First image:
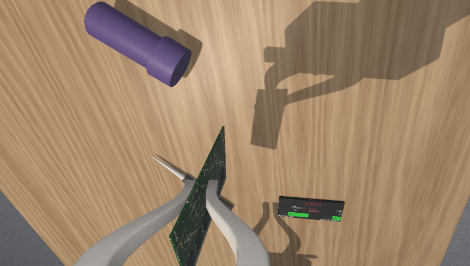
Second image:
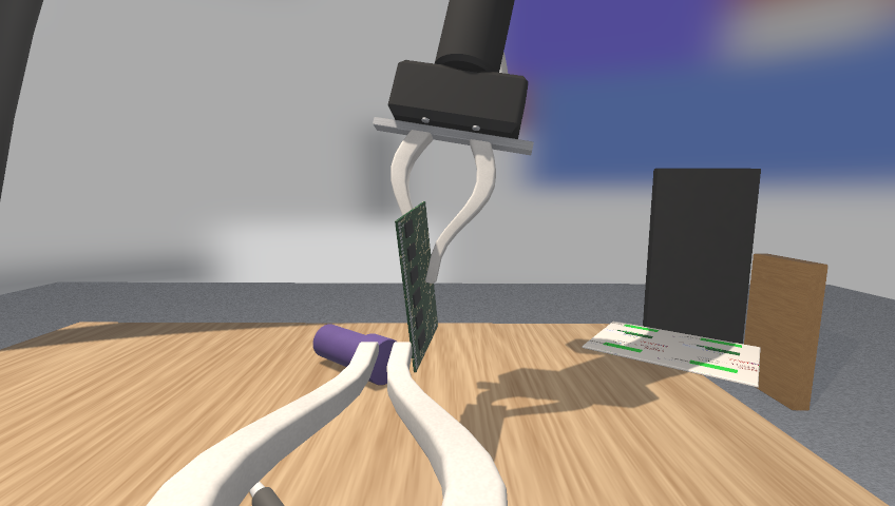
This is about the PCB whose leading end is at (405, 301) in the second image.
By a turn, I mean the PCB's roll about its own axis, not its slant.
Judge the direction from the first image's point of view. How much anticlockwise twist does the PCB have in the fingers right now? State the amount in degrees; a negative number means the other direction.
-14
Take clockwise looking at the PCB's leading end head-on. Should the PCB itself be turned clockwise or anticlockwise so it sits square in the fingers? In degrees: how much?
14° clockwise
